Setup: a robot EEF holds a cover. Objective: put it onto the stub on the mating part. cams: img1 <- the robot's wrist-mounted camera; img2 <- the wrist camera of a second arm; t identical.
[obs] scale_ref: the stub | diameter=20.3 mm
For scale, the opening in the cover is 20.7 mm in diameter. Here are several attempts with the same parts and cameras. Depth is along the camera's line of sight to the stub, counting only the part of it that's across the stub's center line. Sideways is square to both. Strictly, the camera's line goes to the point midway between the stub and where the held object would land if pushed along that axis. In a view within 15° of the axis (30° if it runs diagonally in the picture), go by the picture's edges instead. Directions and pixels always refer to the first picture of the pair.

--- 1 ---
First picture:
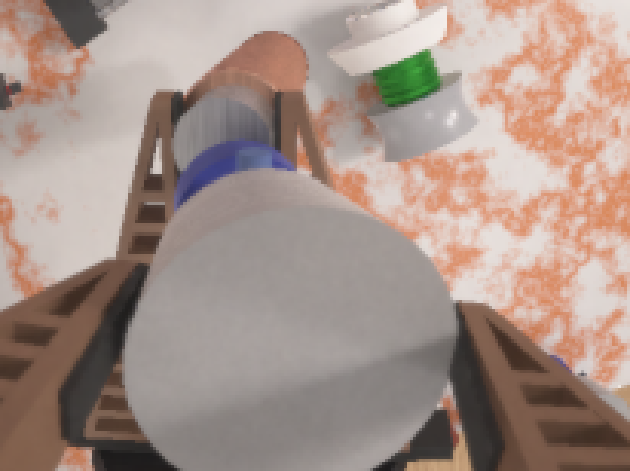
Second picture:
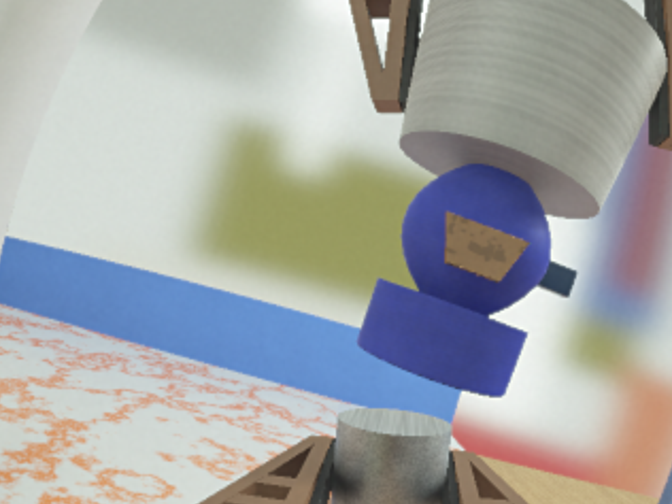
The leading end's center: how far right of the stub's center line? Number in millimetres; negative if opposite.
+8
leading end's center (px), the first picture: (238, 201)

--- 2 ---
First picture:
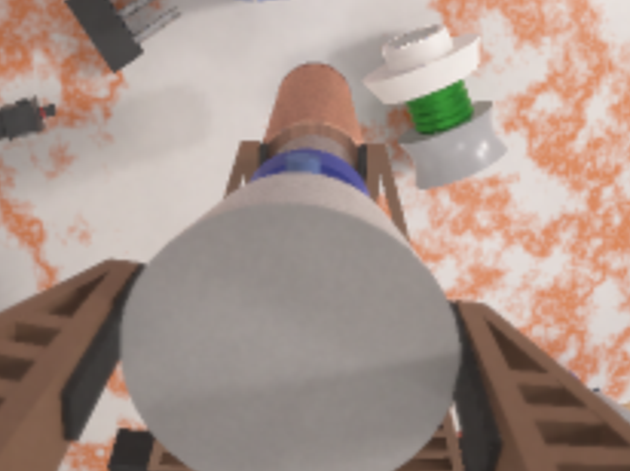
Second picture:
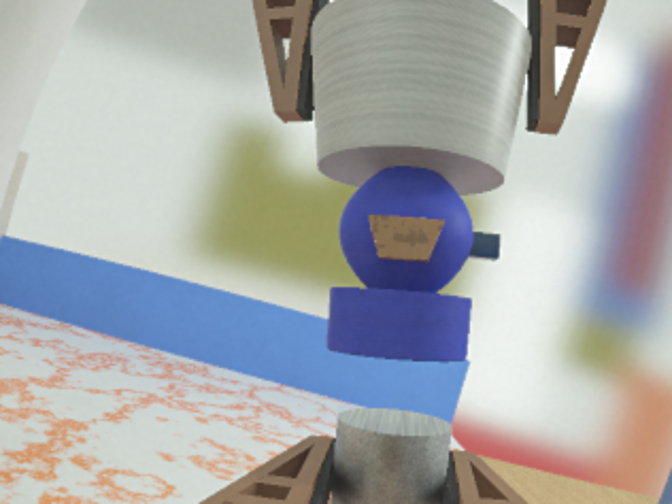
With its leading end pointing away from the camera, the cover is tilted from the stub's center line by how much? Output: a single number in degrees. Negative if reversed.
+0.1
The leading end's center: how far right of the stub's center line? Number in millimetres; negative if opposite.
-1
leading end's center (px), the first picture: (306, 210)
